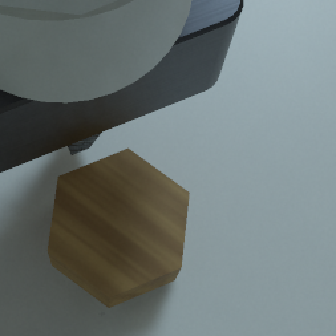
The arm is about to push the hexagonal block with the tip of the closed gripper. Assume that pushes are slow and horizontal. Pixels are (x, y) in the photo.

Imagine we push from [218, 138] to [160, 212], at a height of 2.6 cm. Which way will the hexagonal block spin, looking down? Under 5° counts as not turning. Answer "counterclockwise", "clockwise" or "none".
clockwise

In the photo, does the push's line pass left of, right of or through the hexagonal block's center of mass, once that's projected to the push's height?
Right of it

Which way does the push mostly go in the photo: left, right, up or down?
down
